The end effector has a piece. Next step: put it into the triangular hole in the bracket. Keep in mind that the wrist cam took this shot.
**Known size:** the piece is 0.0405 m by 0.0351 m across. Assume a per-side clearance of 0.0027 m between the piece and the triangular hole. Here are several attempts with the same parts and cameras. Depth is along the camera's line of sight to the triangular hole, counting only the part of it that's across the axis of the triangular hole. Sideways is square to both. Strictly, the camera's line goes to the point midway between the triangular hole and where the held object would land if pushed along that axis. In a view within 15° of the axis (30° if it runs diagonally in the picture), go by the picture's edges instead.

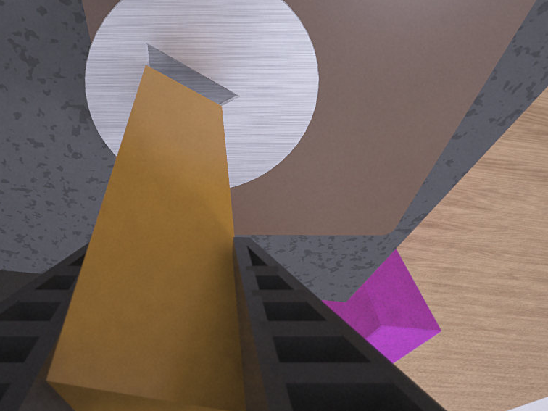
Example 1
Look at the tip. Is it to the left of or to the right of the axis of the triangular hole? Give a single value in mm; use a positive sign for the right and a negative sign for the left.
-3

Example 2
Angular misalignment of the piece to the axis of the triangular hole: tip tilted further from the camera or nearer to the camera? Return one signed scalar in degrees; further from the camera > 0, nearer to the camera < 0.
0

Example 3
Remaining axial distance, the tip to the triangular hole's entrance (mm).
10 mm

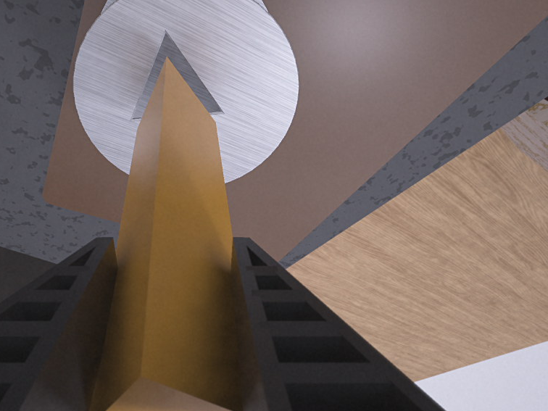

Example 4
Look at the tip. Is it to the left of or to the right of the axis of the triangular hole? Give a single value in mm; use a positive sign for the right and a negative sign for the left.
0

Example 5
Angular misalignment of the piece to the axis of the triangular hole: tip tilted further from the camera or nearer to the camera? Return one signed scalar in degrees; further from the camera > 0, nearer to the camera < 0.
0

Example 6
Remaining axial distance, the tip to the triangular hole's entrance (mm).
15 mm

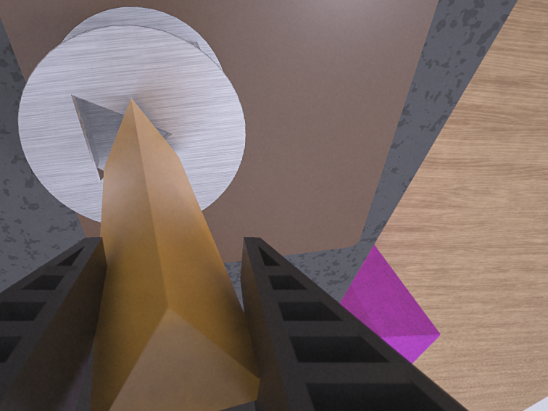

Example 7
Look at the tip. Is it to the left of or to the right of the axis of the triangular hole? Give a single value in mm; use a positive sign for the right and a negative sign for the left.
+12

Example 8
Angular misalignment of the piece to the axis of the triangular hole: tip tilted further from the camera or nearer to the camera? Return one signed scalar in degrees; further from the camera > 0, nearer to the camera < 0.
+8

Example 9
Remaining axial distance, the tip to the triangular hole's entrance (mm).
6 mm

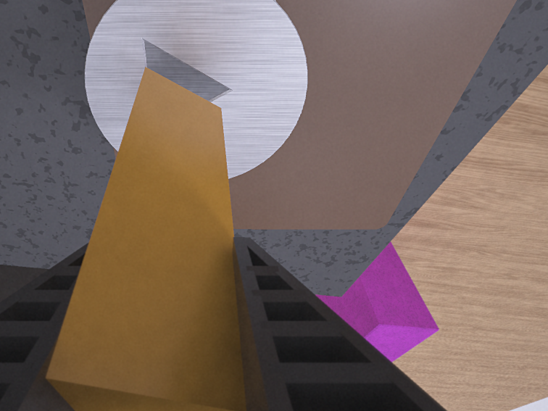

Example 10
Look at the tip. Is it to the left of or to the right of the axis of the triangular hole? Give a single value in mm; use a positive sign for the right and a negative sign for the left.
0

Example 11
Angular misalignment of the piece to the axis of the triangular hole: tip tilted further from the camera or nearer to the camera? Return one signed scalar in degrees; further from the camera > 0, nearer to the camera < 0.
0

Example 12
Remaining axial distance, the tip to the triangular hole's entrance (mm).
20 mm

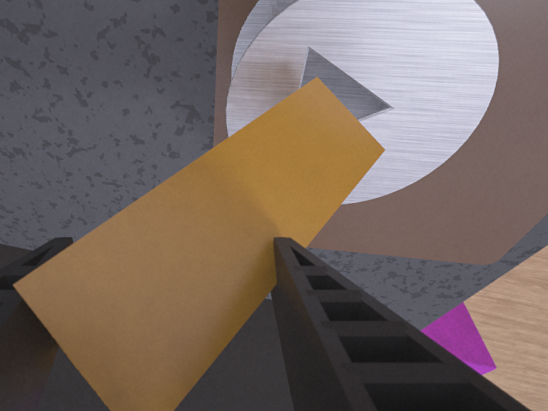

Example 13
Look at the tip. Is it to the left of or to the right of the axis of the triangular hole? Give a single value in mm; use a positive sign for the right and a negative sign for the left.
-2

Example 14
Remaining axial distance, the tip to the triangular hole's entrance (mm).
21 mm

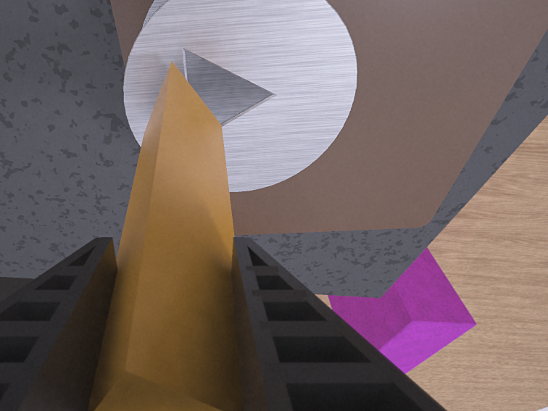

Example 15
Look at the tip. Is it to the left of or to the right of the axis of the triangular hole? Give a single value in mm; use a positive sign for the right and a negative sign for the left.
-19

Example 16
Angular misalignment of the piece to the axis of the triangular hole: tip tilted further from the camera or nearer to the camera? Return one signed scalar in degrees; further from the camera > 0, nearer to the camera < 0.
0

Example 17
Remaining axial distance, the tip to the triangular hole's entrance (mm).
10 mm
